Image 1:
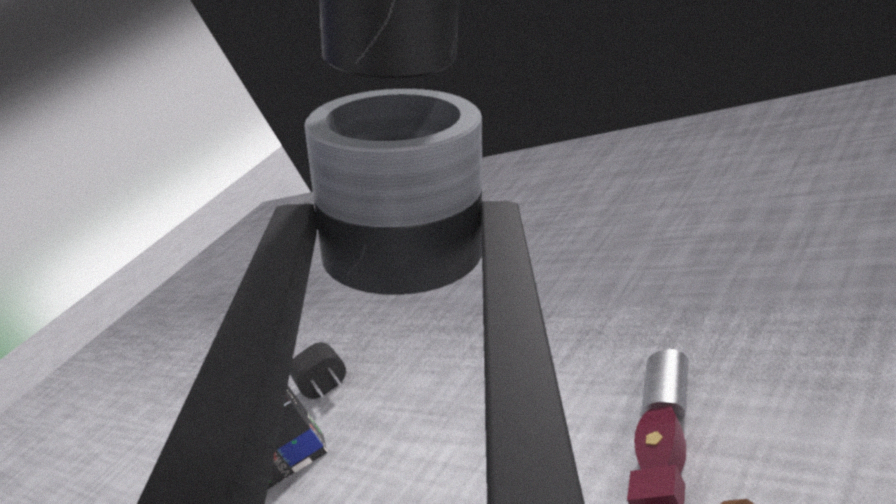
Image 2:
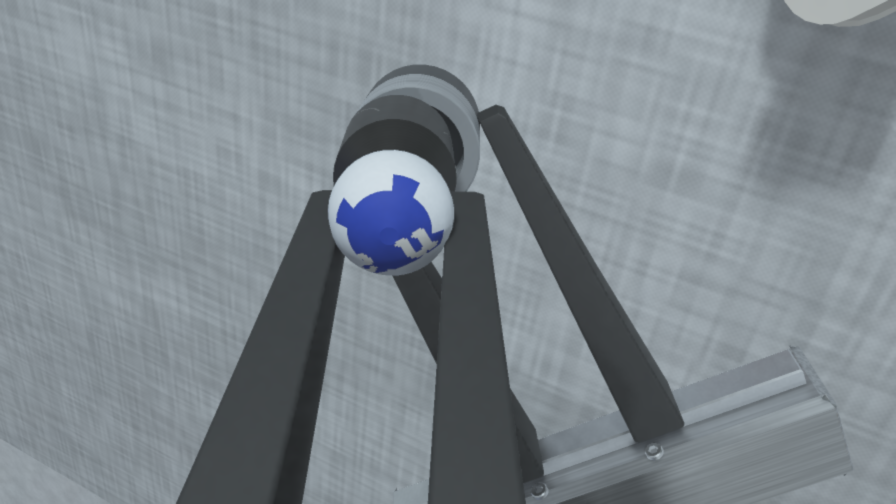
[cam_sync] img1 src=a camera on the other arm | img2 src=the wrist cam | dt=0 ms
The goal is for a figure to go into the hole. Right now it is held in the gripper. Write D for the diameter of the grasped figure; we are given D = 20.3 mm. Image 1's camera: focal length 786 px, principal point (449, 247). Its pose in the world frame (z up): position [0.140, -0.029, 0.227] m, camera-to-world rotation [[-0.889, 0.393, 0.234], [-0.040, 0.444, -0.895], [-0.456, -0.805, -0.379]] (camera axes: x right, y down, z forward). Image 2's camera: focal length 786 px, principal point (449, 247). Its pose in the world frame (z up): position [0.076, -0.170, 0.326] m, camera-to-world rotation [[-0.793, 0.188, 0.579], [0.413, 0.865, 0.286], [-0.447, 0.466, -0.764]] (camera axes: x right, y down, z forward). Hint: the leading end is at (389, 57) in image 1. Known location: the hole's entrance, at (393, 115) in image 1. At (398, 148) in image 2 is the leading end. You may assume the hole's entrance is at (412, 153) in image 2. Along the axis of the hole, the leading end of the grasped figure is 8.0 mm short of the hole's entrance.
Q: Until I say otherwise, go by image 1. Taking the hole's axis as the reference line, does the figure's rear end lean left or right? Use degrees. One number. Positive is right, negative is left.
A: 3.5

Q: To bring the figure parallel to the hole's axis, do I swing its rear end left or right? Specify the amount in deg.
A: left, 3.5 degrees

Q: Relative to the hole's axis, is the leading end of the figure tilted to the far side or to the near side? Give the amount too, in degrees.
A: far side, 2.0 degrees

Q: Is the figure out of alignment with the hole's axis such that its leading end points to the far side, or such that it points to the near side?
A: far side

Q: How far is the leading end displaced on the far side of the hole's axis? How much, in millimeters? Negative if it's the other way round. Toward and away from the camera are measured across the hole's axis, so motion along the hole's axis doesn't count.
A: 3.8

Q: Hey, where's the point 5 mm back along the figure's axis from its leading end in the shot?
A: (389, 23)

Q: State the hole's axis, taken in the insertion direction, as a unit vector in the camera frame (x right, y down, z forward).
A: [0.03, 0.87, 0.49]

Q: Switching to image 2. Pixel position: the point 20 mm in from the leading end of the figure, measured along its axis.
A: (394, 180)

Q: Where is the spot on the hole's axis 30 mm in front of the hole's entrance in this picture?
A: (397, 204)

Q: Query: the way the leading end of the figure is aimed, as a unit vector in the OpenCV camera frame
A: [-0.03, -0.38, 0.92]

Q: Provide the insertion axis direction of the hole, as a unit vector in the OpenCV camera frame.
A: [0.04, -0.39, 0.92]

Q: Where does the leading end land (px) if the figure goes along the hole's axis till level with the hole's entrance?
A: (402, 137)

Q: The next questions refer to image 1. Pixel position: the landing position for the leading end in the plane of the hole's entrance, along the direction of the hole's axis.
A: (393, 107)
